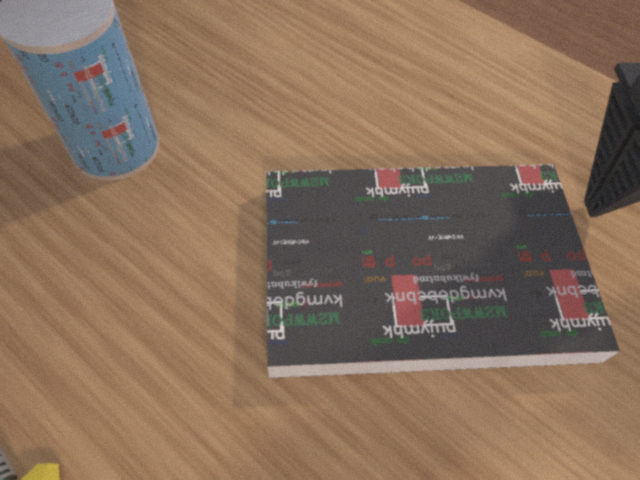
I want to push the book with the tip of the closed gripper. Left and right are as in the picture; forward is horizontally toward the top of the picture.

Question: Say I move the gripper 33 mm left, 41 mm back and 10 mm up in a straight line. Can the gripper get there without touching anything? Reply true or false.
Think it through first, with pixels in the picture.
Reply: Path of the gripper's tip: (589, 209) to (564, 249)
Height above the table: 5 mm to 16 mm
After 34 mm, a finger hits the book at (579, 237).
Answer: false
